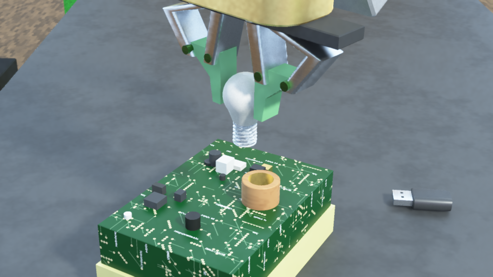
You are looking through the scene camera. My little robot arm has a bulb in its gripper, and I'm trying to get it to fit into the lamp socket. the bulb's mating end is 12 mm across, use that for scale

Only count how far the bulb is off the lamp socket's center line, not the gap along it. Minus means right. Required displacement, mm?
-9 mm
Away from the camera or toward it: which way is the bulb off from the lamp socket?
toward
